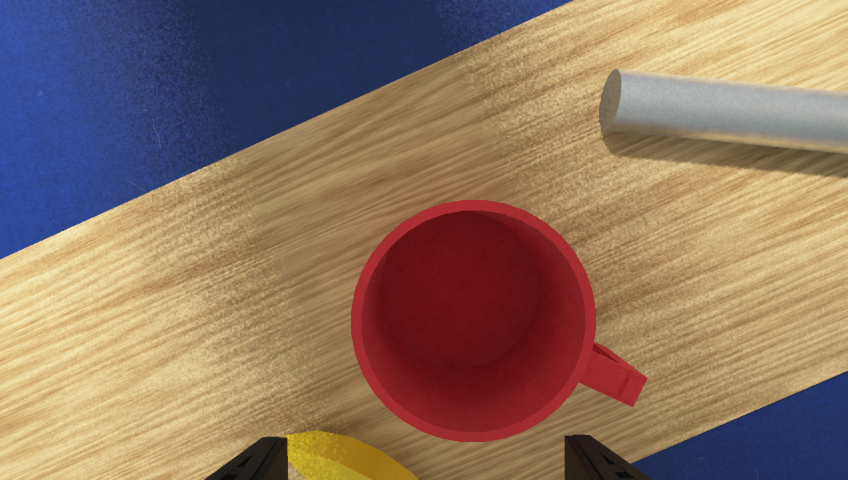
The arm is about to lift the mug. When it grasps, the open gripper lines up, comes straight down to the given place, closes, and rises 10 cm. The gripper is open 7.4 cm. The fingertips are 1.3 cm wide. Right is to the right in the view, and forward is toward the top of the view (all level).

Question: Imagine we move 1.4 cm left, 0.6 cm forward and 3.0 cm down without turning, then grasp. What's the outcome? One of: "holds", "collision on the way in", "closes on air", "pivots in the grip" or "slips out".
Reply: closes on air

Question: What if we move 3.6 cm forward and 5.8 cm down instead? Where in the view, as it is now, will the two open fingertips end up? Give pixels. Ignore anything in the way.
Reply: [327, 293] and [523, 291]

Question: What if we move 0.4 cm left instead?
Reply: [272, 460] and [548, 458]
